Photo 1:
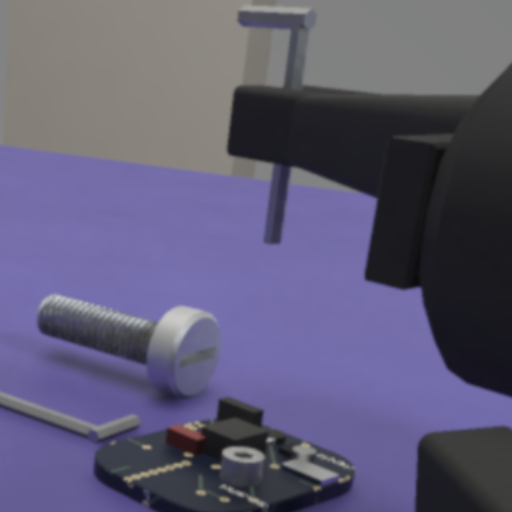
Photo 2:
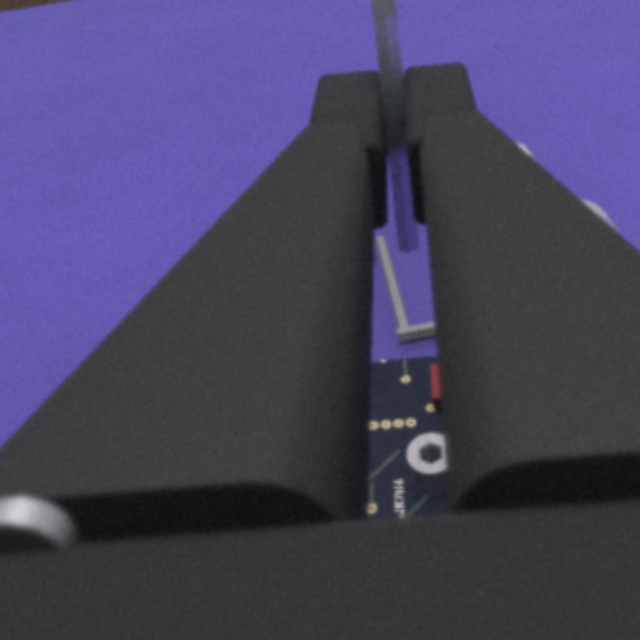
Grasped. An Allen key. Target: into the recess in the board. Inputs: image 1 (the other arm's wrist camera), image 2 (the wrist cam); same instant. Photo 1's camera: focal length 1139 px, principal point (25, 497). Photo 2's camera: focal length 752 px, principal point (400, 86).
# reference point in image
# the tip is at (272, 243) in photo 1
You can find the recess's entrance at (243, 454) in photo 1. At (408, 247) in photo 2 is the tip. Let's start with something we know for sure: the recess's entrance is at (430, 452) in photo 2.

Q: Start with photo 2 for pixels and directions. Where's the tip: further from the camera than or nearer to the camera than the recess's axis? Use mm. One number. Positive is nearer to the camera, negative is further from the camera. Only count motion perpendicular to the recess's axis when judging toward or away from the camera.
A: 0.0
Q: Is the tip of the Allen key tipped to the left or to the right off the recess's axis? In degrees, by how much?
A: 0°
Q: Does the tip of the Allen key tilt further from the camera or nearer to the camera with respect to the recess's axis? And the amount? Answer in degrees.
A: 0°
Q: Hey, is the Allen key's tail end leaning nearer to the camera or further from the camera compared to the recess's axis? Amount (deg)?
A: 0°
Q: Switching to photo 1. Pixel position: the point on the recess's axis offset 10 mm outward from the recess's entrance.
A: (249, 408)
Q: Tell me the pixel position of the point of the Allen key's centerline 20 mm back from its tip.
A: (286, 133)
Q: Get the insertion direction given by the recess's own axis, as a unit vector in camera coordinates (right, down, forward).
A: [-0.05, 0.91, 0.40]
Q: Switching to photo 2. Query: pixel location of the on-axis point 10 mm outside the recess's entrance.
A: (426, 409)
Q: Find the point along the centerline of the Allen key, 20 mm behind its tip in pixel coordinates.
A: (396, 130)
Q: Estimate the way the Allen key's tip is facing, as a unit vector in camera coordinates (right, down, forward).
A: [0.09, 0.92, 0.38]
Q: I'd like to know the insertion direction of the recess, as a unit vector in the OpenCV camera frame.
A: [0.09, 0.92, 0.38]
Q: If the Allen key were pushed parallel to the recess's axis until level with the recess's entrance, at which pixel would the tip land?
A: (430, 452)
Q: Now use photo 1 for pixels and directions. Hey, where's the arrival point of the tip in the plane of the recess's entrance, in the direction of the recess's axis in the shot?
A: (243, 454)
